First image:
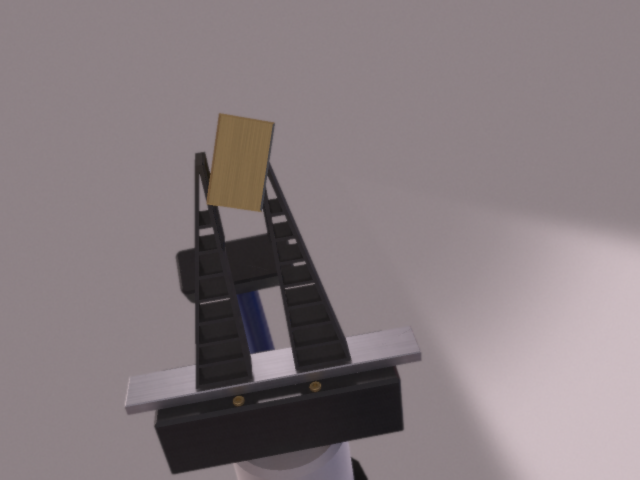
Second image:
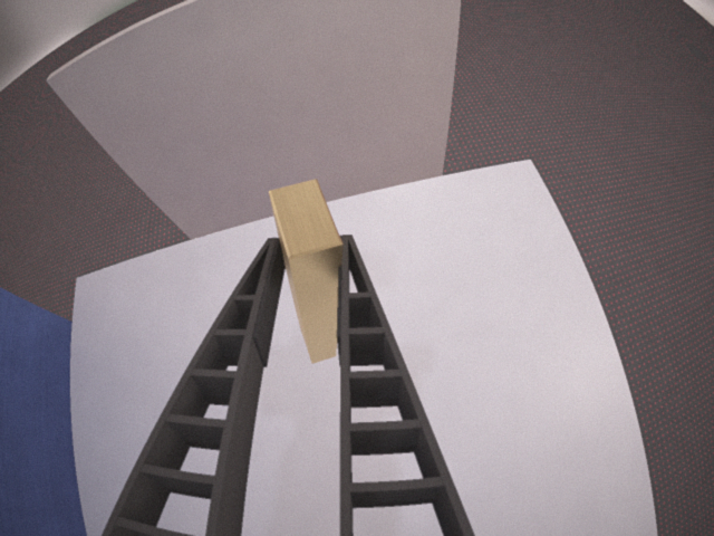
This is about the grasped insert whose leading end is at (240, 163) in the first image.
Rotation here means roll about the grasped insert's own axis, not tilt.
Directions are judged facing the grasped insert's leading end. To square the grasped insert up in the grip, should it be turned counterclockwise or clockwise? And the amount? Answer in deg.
19° counterclockwise

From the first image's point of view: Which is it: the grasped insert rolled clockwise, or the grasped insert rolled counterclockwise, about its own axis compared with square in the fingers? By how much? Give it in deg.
19° clockwise

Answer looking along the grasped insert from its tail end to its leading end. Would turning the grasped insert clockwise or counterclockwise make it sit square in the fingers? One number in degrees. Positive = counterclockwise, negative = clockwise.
-19
